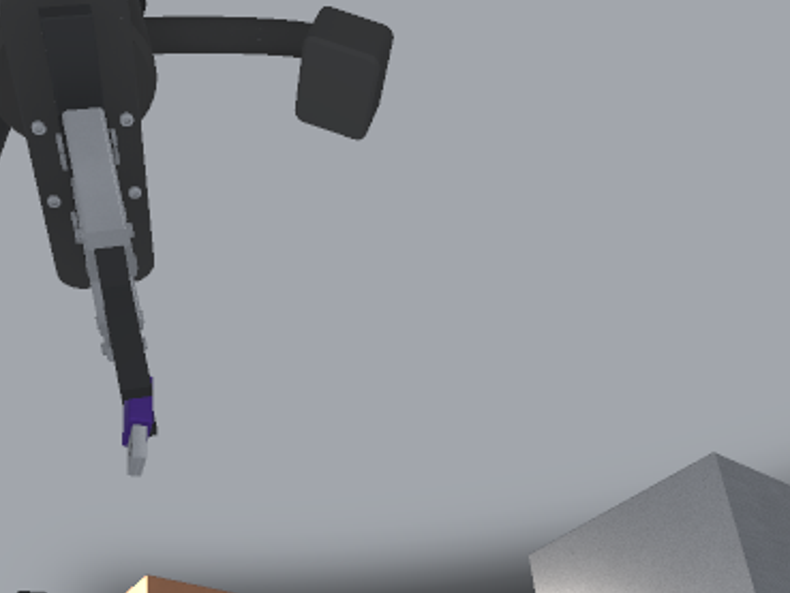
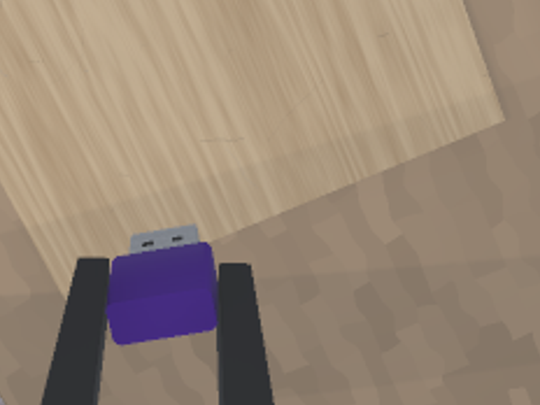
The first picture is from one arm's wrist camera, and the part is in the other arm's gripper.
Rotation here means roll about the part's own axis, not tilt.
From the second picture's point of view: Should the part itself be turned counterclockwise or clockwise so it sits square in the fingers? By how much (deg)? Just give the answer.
Clockwise, 13 degrees
